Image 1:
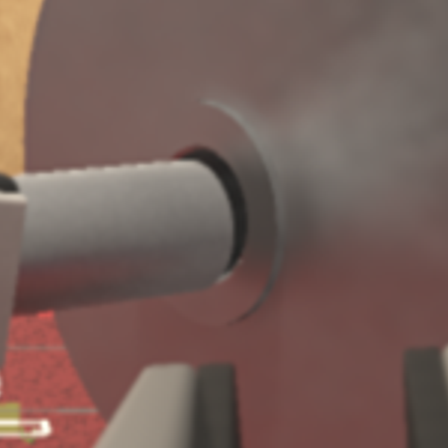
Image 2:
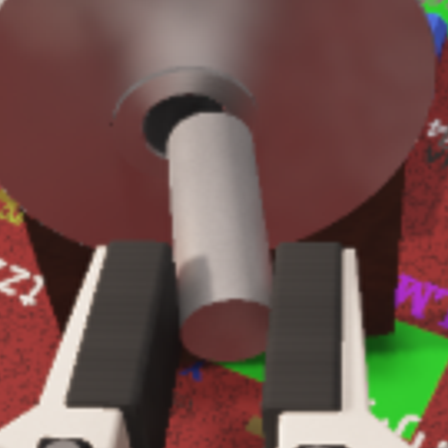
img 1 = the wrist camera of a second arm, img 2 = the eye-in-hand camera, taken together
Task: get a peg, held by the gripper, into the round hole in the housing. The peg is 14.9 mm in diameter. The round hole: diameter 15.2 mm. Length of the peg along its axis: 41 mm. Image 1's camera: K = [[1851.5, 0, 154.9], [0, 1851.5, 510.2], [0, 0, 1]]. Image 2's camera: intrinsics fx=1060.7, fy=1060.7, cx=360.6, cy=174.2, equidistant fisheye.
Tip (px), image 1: (190, 226)
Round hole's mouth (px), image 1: (201, 215)
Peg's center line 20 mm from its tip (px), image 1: (48, 243)
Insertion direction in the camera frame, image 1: [0.77, -0.22, 0.60]
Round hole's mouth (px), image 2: (186, 128)
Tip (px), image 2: (210, 144)
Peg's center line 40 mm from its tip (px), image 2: (230, 325)
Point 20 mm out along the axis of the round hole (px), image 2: (195, 210)
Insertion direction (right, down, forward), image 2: [-0.19, -0.70, 0.68]
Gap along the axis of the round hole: 4.9 mm
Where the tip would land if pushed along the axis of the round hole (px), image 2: (207, 125)
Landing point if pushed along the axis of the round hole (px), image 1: (223, 221)

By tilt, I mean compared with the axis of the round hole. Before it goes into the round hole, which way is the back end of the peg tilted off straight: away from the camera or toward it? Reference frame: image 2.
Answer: The back end is tilted 2° toward the camera.

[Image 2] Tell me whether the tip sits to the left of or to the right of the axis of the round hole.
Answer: Right

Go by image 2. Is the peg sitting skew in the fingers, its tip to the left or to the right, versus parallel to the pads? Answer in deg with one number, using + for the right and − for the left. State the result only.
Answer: -10

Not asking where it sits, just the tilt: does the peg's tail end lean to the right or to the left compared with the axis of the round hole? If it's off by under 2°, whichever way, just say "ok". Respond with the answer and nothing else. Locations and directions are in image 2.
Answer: ok

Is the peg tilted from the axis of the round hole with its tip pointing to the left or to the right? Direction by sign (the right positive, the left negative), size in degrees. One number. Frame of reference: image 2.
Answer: +1

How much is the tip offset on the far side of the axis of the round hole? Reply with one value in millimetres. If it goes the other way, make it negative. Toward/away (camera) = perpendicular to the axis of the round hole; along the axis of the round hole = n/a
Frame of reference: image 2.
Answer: 0.0

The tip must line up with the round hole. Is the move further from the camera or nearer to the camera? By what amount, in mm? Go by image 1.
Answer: Further, 3.7 mm

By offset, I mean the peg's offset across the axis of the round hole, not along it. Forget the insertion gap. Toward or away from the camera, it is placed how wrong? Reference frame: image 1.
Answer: Too much toward the camera
